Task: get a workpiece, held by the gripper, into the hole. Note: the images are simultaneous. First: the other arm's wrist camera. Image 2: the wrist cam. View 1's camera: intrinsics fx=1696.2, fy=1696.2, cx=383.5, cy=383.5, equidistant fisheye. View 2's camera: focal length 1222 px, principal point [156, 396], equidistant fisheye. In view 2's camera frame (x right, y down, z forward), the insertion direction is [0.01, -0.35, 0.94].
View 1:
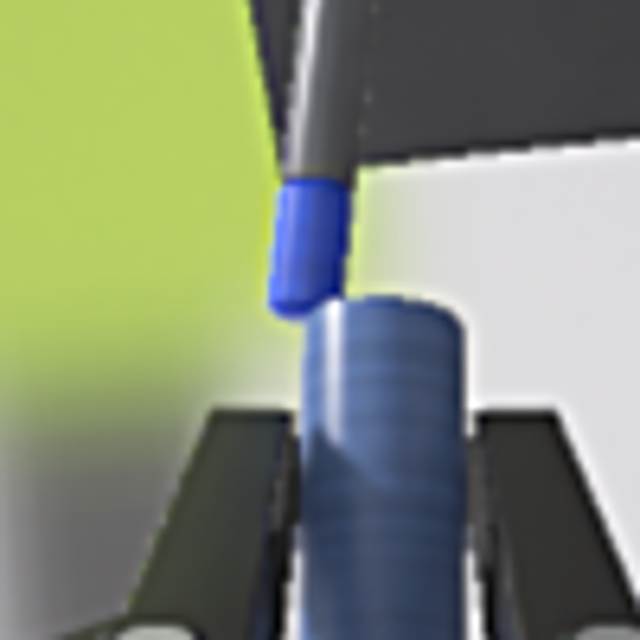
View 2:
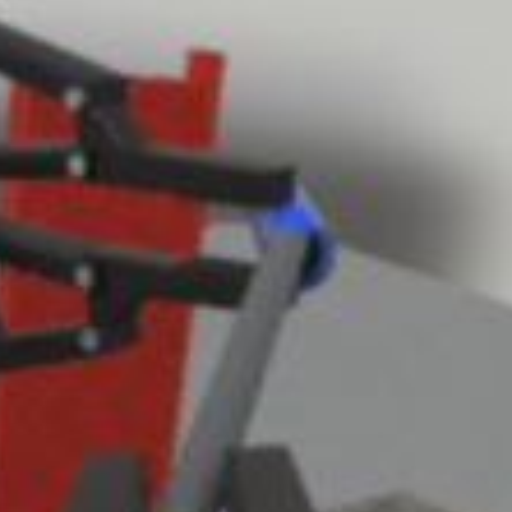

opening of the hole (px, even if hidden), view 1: [384, 329]
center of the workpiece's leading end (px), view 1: [304, 319]
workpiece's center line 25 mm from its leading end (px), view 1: [333, 58]
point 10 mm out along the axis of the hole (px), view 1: [384, 230]
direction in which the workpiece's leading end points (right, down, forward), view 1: [-0.10, 0.98, -0.16]
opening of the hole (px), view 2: [298, 256]
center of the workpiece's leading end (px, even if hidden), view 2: [295, 221]
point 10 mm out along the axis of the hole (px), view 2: [303, 269]
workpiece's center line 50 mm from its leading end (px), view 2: [259, 321]
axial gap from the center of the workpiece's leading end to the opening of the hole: 0.7 mm
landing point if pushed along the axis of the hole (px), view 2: [294, 220]
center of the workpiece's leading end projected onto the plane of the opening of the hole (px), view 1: [304, 326]

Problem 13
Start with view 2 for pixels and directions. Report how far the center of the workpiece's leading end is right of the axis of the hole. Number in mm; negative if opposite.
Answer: -0.9

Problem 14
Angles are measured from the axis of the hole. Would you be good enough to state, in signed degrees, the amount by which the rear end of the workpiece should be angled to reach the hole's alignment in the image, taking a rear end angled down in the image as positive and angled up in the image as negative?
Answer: -6°

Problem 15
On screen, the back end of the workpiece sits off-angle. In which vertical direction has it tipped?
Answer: Down

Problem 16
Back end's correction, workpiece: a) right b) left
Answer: a

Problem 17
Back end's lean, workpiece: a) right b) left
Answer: b

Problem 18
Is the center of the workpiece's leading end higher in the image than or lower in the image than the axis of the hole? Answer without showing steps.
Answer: higher

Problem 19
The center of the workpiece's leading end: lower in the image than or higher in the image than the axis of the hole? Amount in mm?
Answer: higher, 7.1 mm

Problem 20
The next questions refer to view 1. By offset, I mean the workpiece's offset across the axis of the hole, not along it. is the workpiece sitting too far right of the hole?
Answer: no

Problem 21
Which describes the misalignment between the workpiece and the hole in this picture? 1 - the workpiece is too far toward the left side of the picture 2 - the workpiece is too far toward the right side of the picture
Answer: 1

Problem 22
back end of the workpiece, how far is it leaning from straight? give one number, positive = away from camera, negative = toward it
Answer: -13°

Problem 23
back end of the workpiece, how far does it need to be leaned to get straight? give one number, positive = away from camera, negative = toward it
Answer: +13°

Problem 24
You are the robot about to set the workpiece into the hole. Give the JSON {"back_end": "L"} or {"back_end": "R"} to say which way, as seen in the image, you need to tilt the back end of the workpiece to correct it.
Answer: {"back_end": "L"}

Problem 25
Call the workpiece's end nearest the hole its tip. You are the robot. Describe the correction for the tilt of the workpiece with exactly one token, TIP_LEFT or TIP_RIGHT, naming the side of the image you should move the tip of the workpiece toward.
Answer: TIP_RIGHT
